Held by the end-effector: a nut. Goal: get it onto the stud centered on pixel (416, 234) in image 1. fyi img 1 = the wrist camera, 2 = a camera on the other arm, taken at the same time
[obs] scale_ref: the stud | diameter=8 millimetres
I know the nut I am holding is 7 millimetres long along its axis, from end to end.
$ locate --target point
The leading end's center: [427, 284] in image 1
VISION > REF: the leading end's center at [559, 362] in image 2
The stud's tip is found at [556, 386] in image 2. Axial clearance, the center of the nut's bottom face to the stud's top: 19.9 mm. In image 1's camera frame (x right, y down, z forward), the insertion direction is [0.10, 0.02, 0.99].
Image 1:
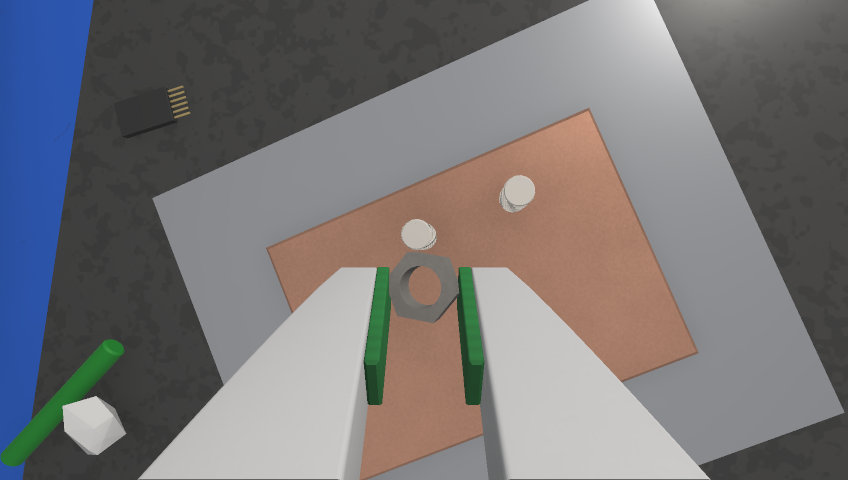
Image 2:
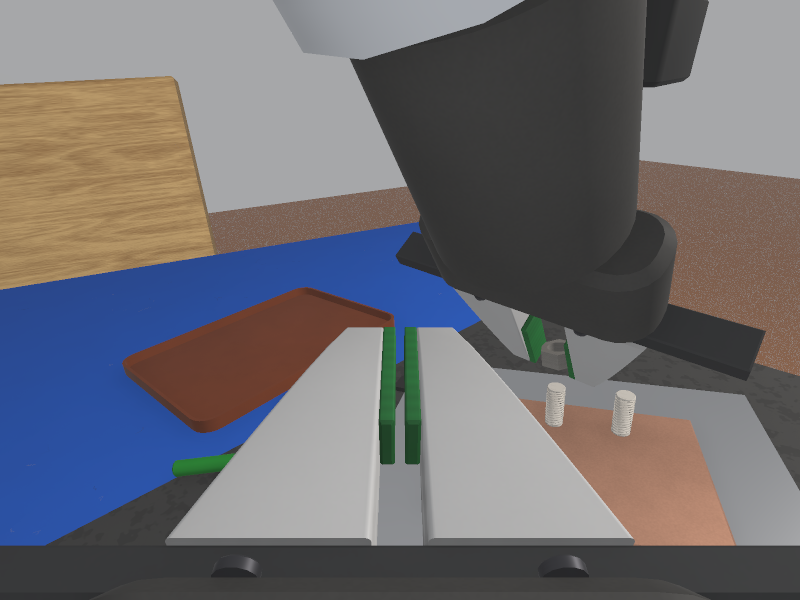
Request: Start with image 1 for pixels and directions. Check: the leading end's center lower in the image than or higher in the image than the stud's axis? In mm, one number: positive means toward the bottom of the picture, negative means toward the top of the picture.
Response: 11

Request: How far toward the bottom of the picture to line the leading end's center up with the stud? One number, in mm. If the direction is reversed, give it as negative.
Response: -11
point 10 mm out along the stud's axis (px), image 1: [411, 233]
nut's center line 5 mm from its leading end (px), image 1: [422, 286]
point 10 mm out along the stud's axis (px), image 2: [558, 367]
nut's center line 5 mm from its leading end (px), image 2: [558, 350]
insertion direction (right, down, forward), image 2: [0.06, 0.91, 0.40]
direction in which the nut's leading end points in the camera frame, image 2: [0.17, 0.94, 0.31]
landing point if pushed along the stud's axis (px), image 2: [556, 403]
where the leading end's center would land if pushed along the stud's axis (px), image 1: [435, 279]

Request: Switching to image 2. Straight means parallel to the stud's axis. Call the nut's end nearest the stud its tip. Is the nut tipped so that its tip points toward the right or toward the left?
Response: Its tip points toward the right.
